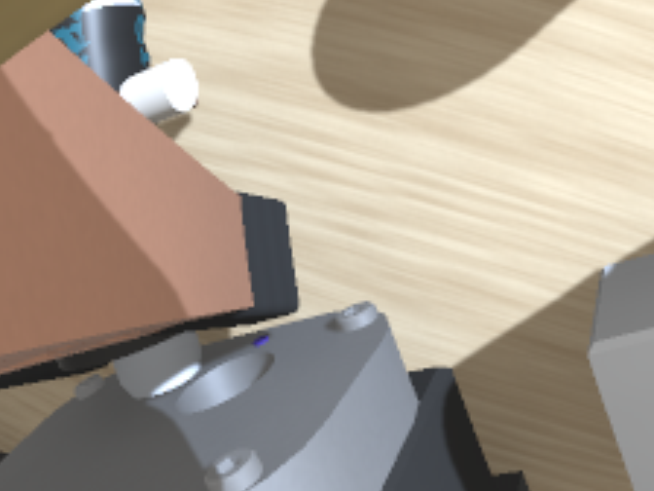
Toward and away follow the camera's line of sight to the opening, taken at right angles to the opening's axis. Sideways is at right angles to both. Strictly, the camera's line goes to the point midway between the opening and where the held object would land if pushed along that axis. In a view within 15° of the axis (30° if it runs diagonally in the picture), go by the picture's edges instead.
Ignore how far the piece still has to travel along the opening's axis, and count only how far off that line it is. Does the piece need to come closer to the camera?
Yes.
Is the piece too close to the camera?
No.
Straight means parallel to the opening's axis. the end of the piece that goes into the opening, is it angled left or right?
left
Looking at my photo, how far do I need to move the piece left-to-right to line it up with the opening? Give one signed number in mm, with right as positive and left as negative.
+6 mm
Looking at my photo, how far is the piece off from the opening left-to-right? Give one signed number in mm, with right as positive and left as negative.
-6 mm
